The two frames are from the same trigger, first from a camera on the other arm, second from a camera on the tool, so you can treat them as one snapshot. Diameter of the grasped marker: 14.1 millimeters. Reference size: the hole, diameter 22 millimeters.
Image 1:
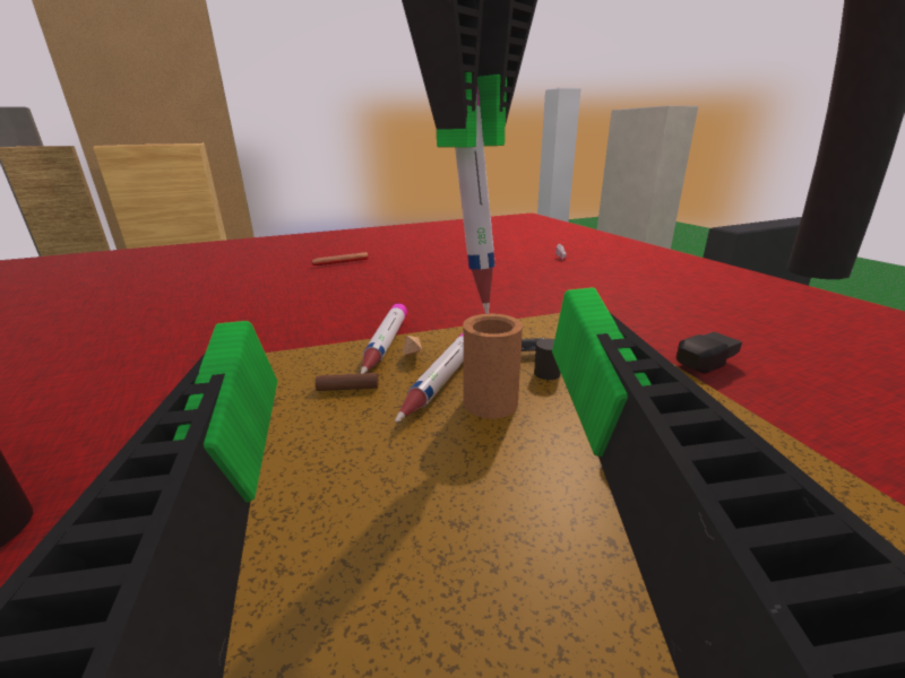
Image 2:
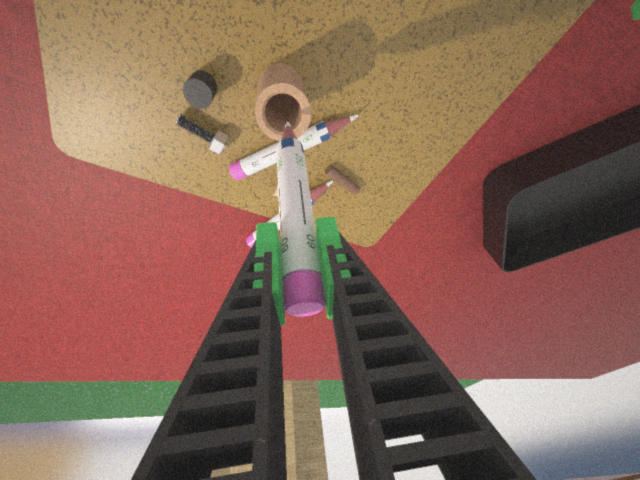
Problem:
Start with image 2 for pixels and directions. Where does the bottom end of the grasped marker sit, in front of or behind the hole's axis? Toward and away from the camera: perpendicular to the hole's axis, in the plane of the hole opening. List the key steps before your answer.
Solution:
Image 2: leading end at (287, 122), hole at (283, 114)
Image 1: leading end at (487, 313), hole at (492, 324)
Let g be the gap along the axis, d the offset away from image 2's camera, and s the offset to the right in image 2
s ≈ 1.9 mm
In image 2 it looks 4.5 mm out along the axis: 0.32 g + 0.95 d - 0.02 s = 4.5
In image 1 it looks 5.9 mm out along the axis: 0.92 g + 0.24 d - 0.31 s = 5.9
Solving: g = 6.4 mm, d = 2.6 mm
Answer: behind
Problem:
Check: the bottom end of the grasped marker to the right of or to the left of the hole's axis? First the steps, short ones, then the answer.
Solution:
Leading end at (287, 122), hole at (283, 114)
Gap along the axis ≈ 6.3 mm
Pushed straight in, it lands at (287, 118)
Its miss has a component of 3.2 px to the right
Scale that way ≈ 1.69 px/mm
Offset = 3.2 / 1.69 = 1.9 mm
Answer: right
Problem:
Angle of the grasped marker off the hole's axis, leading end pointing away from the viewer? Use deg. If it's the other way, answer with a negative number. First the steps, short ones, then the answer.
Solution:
If it were straight, the grasped marker would be seen about 20° from end-on
It's seen about 30° from end-on
Its rear end leans 30 - 20 = 10° away from the viewer, so its leading end points toward the viewer
Answer: -10
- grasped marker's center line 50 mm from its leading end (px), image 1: (477, 220)
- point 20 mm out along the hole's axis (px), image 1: (493, 290)
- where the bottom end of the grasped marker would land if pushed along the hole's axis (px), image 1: (486, 324)
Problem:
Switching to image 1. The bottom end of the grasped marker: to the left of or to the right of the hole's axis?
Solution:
left
